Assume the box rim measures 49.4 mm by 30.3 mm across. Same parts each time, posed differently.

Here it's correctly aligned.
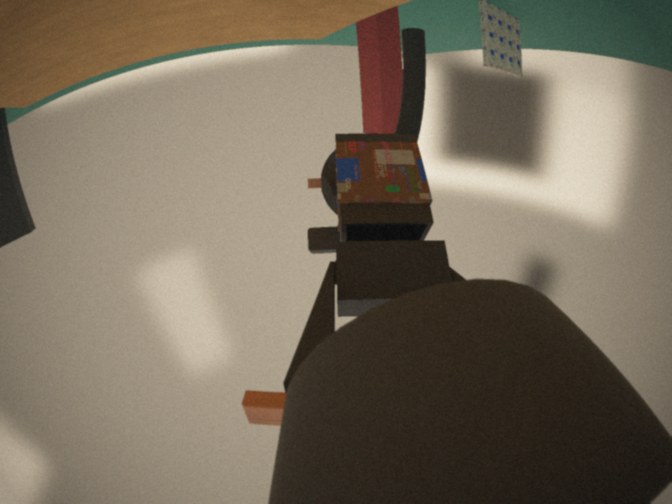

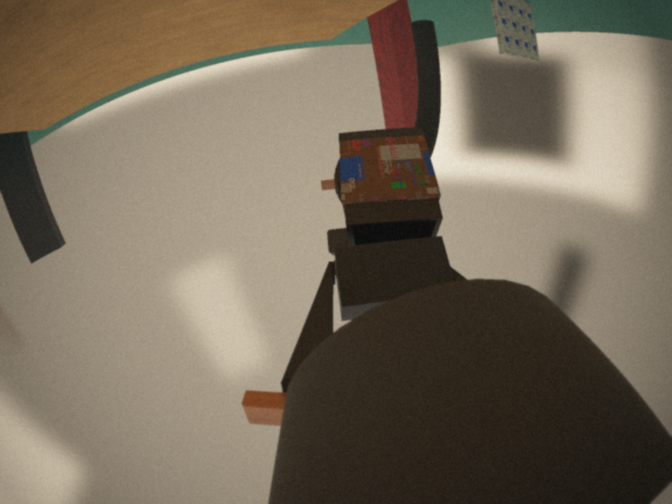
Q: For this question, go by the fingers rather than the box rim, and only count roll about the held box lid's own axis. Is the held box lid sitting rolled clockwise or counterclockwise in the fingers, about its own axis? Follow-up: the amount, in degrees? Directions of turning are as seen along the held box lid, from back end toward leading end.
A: 0°
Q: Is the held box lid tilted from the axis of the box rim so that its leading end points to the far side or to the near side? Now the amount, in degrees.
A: 2° to the near side
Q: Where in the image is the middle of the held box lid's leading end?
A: (385, 255)
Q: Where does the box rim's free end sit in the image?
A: (393, 235)
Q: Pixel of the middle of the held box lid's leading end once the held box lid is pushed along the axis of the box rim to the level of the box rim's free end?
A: (383, 240)
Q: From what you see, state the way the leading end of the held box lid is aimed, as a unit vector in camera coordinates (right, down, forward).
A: [-0.11, -0.91, 0.39]

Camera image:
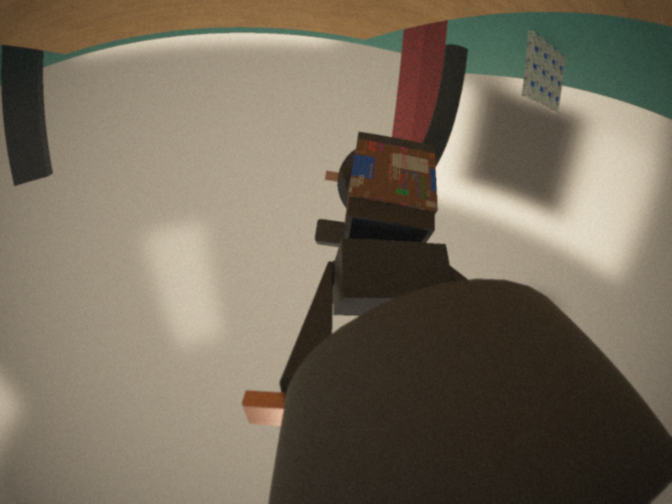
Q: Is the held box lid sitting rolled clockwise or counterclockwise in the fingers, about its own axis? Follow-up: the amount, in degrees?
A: 8° clockwise
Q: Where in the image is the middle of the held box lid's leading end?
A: (386, 255)
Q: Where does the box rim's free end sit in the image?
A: (386, 235)
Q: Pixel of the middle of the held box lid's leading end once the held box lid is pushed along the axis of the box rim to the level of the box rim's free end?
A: (388, 230)
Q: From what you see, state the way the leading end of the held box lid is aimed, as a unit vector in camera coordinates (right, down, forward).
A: [-0.01, -0.92, 0.40]

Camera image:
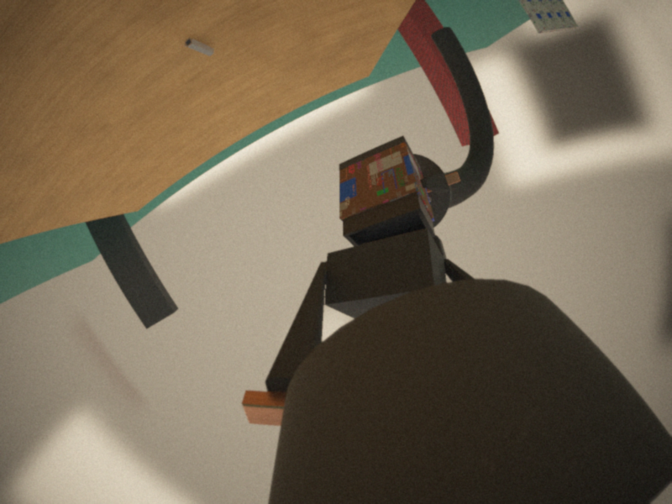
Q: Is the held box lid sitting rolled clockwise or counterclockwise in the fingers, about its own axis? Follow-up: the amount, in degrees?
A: 31° counterclockwise
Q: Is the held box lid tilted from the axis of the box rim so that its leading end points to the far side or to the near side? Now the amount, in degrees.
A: 6° to the near side
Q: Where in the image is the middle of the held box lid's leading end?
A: (387, 255)
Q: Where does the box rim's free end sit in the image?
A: (390, 235)
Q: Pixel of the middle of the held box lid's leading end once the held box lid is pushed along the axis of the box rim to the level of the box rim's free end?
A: (384, 228)
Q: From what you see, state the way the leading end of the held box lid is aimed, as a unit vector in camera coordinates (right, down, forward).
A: [0.05, -0.90, 0.43]

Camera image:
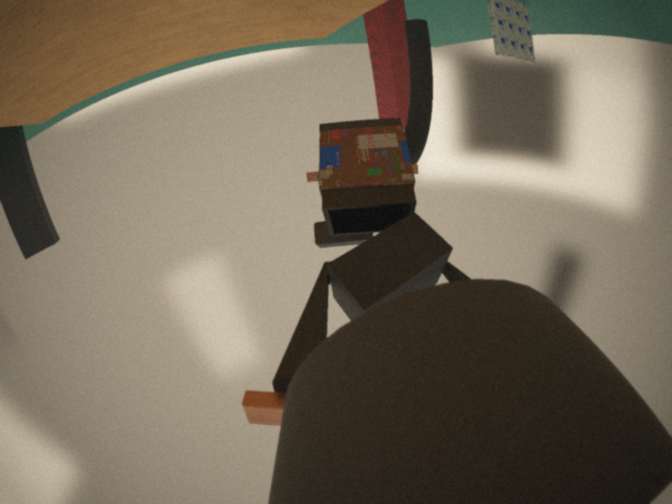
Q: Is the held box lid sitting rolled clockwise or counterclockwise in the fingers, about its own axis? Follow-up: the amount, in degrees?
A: 3° counterclockwise
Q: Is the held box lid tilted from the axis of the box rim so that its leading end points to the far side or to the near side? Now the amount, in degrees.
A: 7° to the far side
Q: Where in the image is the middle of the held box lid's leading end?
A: (372, 255)
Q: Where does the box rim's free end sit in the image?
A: (369, 220)
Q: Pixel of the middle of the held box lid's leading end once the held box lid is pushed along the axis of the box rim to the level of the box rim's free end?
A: (370, 225)
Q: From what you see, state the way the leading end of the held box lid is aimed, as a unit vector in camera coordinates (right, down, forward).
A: [-0.53, -0.67, 0.51]

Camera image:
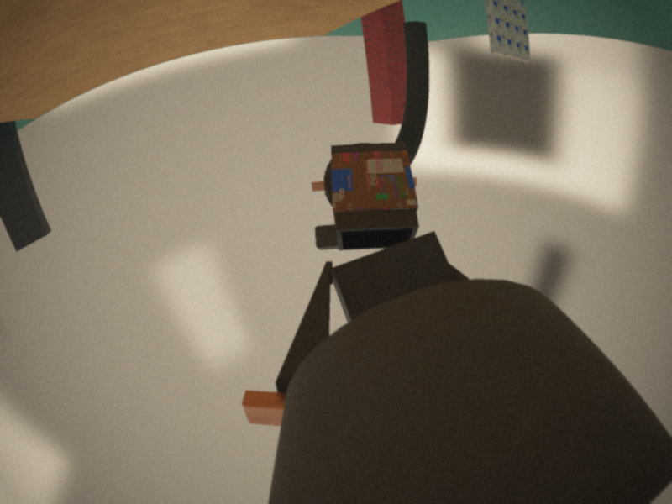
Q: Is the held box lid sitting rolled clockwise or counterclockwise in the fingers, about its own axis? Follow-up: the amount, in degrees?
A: 1° clockwise
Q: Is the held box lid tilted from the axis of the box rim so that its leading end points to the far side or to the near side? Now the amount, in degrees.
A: 11° to the near side
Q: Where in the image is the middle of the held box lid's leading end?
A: (379, 257)
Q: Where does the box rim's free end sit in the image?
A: (376, 239)
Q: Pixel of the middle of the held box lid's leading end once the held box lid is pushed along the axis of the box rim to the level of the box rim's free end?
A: (376, 225)
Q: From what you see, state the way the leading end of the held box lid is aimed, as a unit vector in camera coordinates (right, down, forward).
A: [-0.34, -0.91, 0.23]
